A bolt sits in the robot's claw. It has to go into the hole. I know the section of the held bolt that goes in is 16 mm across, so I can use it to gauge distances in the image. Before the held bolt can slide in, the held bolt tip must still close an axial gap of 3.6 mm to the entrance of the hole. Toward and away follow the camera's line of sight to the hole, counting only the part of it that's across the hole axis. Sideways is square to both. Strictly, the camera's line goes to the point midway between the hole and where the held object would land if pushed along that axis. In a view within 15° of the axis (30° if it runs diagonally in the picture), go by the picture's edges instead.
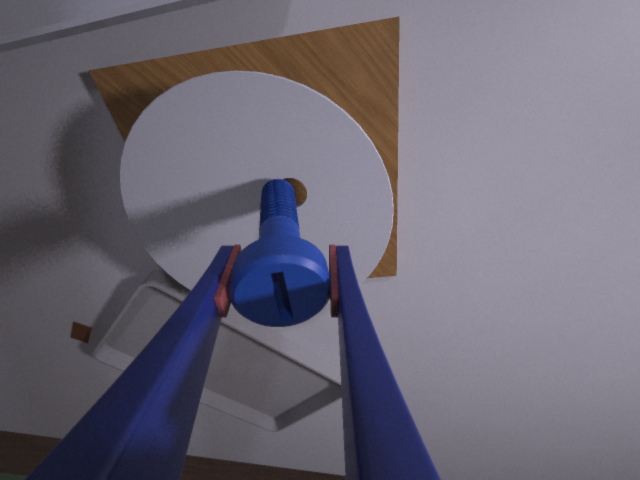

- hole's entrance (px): (290, 193)
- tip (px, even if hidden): (277, 193)
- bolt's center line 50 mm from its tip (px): (280, 261)
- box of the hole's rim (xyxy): [273, 177, 307, 208]
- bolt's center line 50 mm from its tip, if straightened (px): (254, 257)
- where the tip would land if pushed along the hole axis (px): (279, 190)

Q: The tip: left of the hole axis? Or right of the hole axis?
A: left

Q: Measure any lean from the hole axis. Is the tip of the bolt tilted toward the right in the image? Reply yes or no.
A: no

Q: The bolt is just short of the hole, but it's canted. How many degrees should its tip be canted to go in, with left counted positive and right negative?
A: -10°
